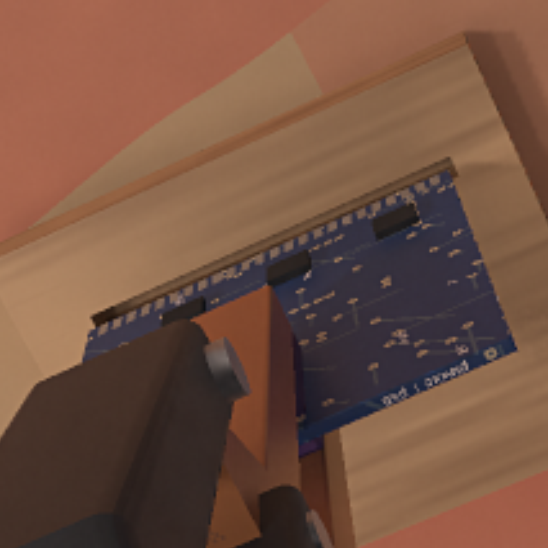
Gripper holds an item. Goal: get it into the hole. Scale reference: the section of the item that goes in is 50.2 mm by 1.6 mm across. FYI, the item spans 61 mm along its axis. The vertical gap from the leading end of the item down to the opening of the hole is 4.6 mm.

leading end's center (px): (269, 256)
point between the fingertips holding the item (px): (262, 374)
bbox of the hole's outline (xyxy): [89, 156, 459, 335]
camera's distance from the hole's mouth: 24.3 cm
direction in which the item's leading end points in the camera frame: [-0.02, -0.32, 0.95]
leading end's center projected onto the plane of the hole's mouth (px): (270, 244)
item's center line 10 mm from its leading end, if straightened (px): (266, 283)
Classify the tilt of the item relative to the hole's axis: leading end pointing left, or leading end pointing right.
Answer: left
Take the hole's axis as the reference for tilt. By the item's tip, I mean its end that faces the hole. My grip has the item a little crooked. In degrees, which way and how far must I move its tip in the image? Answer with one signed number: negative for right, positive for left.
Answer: -2.1°
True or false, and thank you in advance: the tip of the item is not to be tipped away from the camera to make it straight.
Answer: True
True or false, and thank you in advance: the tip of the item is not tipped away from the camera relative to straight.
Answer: False
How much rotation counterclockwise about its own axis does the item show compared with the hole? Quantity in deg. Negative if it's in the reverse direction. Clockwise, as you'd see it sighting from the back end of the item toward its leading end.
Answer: -0.5
